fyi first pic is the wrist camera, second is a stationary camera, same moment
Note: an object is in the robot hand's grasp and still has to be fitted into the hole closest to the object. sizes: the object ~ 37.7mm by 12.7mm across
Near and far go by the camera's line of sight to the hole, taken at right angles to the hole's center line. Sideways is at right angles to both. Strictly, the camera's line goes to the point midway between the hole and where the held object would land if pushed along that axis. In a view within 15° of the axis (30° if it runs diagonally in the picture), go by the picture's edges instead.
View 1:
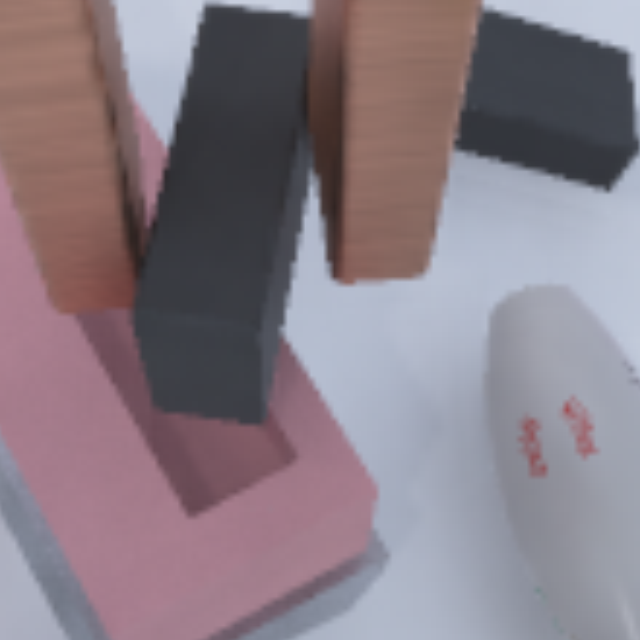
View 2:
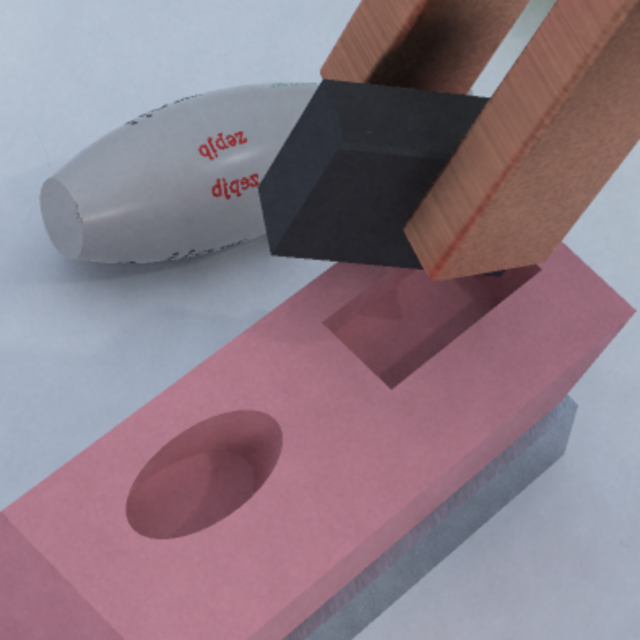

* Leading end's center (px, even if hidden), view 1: [239, 272]
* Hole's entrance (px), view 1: [163, 350]
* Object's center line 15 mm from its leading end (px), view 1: [234, 211]
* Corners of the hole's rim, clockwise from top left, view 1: [37, 250], [141, 197], [300, 459], [189, 519]
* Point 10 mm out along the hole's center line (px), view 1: [156, 316]
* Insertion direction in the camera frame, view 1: [0.00, 0.25, 0.97]
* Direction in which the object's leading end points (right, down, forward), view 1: [0.00, 0.25, 0.97]
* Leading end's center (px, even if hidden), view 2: [377, 235]
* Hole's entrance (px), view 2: [434, 295]
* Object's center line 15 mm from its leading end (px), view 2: [418, 175]
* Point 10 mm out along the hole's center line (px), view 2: [462, 257]
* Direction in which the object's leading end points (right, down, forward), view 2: [-0.27, 0.55, 0.79]
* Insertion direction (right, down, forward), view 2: [-0.27, 0.55, 0.79]
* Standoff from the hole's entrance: 4.0 mm
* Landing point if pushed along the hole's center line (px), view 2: [367, 250]
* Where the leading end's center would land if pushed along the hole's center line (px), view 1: [240, 286]
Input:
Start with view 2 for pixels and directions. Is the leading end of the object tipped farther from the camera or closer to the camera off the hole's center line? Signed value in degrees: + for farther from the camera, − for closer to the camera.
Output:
0
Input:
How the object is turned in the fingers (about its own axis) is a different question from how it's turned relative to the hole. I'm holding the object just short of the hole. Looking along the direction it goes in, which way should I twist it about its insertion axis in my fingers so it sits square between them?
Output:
Counterclockwise
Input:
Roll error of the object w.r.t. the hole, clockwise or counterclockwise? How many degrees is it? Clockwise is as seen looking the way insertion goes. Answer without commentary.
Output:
39 degrees clockwise
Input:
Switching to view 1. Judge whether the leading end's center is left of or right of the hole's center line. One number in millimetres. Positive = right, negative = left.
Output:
10.0
